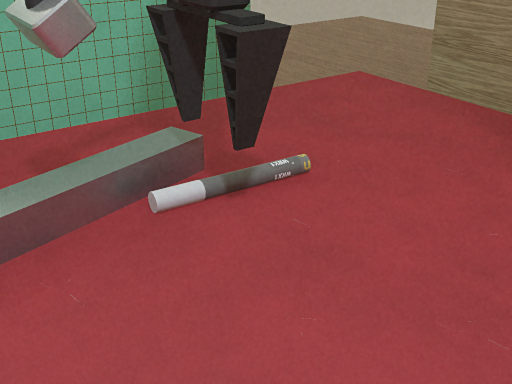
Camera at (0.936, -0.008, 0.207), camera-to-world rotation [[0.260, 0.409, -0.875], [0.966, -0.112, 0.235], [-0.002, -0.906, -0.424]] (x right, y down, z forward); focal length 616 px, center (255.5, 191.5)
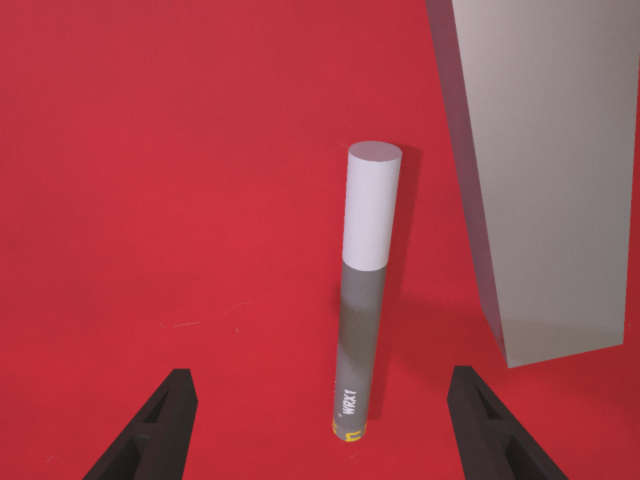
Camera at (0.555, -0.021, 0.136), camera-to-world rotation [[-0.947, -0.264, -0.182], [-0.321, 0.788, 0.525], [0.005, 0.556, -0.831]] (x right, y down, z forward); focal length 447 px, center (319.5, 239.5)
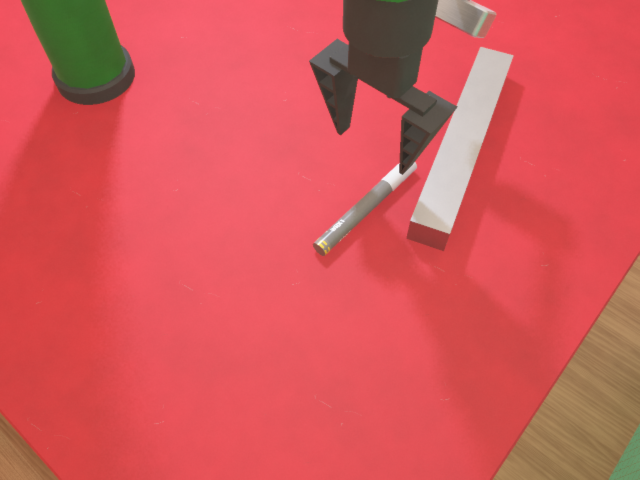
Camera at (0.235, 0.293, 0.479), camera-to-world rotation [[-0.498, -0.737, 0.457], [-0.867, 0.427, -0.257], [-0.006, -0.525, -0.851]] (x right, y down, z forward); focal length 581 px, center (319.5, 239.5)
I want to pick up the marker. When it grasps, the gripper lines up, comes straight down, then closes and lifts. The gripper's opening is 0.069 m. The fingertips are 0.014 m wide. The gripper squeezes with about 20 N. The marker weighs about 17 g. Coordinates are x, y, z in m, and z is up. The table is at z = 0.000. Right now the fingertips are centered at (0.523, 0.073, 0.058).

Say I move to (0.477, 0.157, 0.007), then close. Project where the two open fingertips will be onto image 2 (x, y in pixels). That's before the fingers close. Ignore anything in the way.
(281, 426) and (424, 424)

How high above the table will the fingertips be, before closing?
0.007 m

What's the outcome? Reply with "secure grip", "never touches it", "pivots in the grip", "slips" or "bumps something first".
secure grip

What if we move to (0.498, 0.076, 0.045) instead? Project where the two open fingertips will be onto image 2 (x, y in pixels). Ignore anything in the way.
(283, 373) and (507, 371)

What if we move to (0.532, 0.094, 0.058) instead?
(149, 424) and (387, 421)
